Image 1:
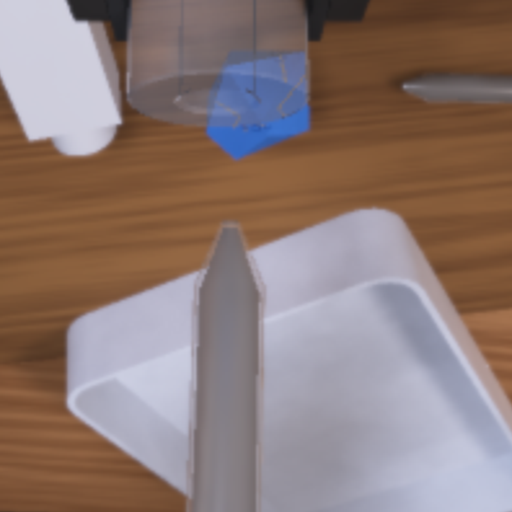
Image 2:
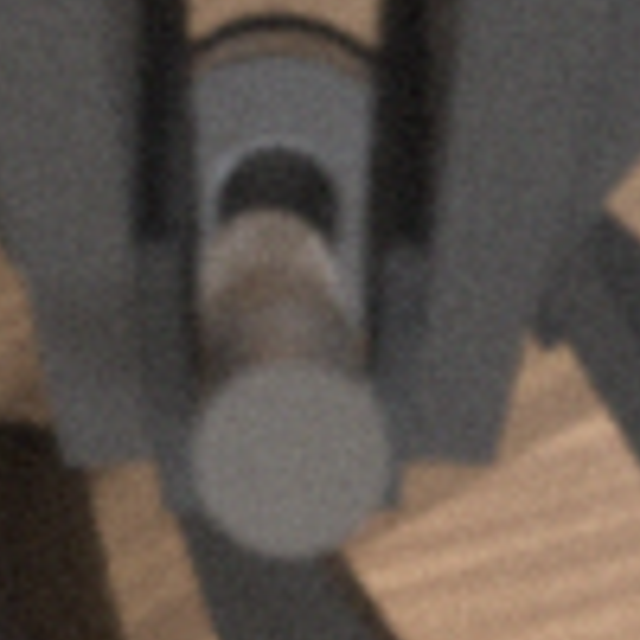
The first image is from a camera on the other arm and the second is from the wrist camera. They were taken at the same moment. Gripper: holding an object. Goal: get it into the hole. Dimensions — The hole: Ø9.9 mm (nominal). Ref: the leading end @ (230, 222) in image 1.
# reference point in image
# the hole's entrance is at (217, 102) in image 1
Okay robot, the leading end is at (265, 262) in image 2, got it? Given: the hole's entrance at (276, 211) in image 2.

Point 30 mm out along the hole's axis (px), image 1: (217, 336)
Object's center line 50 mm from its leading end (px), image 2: (280, 378)
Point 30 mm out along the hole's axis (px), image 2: (275, 264)
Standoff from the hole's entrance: 16 mm
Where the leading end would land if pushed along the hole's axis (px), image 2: (266, 234)
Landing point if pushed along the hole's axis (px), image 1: (230, 100)
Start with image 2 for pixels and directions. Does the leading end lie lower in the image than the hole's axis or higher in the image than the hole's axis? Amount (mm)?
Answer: Lower, 2 mm
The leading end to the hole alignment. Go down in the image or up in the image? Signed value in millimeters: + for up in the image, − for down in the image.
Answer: 2
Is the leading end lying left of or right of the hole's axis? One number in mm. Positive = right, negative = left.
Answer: -1
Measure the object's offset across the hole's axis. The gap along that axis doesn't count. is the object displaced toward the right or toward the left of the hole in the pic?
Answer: toward the left
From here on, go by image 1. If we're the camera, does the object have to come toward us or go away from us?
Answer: away from us
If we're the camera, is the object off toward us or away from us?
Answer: toward us
